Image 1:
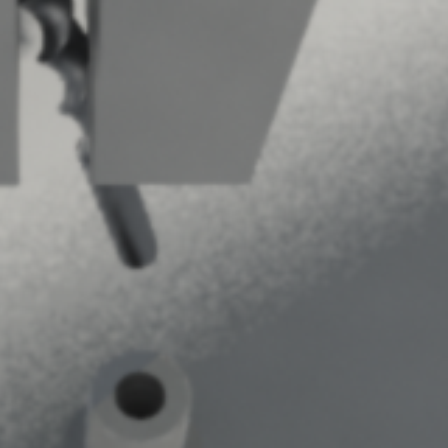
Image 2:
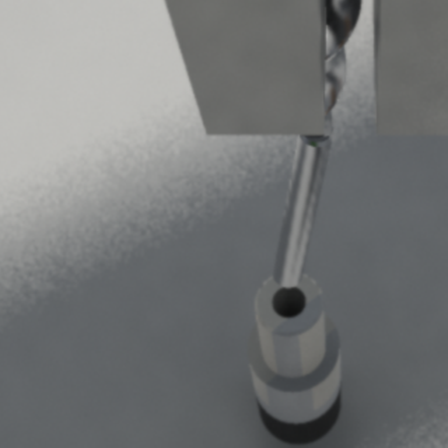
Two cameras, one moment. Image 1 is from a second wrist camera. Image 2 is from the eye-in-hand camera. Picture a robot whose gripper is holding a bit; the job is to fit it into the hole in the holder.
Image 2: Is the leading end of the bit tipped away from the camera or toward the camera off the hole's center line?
toward
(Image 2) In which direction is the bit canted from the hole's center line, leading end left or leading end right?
left
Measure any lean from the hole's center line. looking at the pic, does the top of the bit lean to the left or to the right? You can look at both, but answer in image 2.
right
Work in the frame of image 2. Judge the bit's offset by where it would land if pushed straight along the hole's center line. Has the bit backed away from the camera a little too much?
No
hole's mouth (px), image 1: (139, 395)
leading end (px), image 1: (137, 249)
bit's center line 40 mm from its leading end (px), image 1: (64, 55)
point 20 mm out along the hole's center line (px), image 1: (152, 297)
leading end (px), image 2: (287, 276)
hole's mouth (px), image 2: (289, 301)
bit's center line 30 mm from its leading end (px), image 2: (325, 85)
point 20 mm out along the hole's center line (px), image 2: (280, 224)
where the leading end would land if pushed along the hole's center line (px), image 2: (294, 340)
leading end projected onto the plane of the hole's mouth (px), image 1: (128, 339)
